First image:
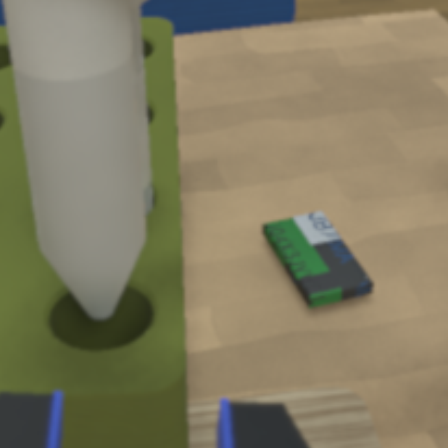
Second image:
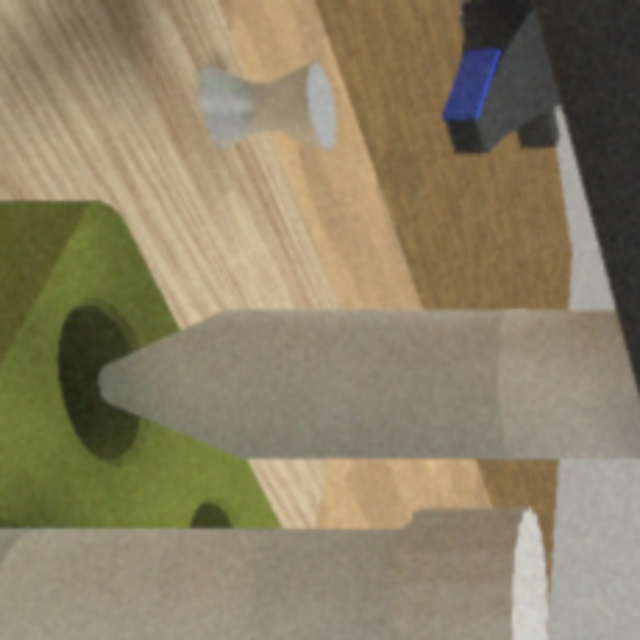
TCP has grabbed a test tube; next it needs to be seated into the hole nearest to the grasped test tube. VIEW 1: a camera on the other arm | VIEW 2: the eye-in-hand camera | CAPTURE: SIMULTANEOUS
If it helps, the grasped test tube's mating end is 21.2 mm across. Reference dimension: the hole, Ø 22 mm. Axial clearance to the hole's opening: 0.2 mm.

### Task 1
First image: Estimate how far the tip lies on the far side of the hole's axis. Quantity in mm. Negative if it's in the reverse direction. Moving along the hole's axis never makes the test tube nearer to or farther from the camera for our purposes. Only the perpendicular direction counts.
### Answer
0
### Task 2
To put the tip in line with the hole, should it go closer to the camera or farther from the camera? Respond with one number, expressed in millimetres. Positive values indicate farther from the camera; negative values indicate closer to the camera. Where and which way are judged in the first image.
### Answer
0
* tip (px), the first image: (100, 310)
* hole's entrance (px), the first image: (100, 311)
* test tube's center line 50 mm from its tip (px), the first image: (77, 98)
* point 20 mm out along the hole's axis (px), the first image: (92, 234)
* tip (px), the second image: (109, 384)
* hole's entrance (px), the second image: (108, 383)
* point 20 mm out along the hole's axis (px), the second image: (244, 384)
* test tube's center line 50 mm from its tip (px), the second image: (449, 385)
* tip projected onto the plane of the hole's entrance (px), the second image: (108, 384)
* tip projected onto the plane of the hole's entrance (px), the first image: (100, 311)
